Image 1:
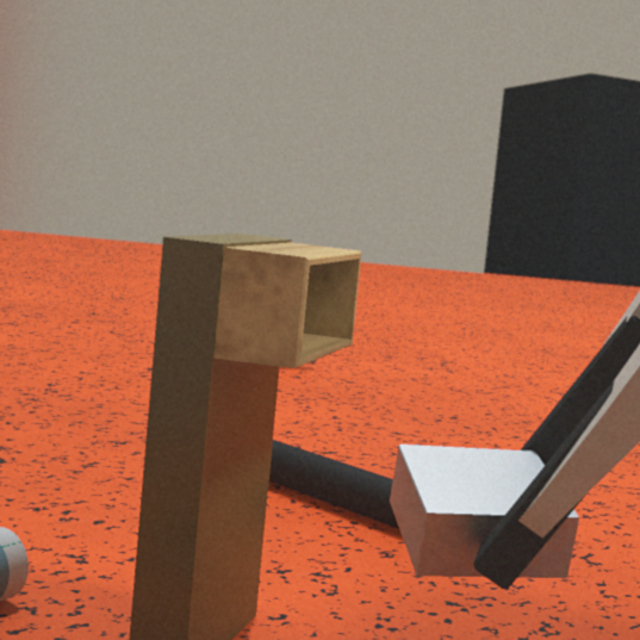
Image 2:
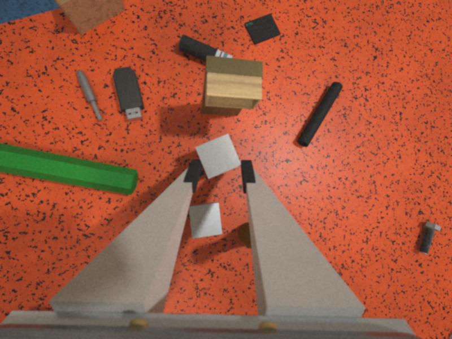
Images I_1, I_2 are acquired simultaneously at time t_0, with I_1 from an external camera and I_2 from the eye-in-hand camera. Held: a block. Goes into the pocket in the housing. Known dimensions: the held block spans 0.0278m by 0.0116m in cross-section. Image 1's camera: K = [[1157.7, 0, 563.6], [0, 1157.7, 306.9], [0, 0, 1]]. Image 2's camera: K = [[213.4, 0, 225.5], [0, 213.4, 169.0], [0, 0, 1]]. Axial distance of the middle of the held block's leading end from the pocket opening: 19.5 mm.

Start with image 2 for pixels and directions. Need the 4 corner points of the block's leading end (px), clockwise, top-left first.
(195, 147), (228, 133), (227, 135), (197, 148)
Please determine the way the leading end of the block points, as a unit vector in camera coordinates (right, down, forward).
[-0.39, -0.92, 0.00]
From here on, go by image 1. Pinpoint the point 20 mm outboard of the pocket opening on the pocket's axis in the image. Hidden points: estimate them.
(439, 318)
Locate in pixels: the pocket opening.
(332, 305)
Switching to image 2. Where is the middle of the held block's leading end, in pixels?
(212, 141)
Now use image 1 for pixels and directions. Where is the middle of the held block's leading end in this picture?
(406, 506)
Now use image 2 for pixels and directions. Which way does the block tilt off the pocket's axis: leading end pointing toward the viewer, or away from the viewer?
toward
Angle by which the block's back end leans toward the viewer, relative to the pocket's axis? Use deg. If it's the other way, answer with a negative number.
-4.0
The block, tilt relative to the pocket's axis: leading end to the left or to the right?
left
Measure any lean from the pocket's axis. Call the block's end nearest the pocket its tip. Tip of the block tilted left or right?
Left
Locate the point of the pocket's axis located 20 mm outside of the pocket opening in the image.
(231, 132)
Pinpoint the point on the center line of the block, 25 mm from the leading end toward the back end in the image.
(224, 169)
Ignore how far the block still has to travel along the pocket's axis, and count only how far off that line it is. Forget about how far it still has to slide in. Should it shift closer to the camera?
Yes
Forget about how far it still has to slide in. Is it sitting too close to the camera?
No
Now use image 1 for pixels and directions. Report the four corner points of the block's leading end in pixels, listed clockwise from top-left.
(398, 444), (426, 512), (415, 576), (389, 501)
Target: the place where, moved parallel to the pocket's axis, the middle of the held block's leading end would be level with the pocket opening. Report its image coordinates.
(298, 491)
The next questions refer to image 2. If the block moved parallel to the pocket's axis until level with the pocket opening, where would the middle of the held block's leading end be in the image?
(212, 117)
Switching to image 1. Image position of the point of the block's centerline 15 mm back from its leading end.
(488, 509)
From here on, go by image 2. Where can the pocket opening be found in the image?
(232, 102)
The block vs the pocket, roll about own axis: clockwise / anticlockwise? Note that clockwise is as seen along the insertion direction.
anticlockwise
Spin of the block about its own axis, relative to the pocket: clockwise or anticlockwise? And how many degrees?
anticlockwise, 10.0°
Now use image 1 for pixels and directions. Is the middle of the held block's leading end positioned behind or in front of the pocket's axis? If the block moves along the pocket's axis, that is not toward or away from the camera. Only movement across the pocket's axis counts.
in front
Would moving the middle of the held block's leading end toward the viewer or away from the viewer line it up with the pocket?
away
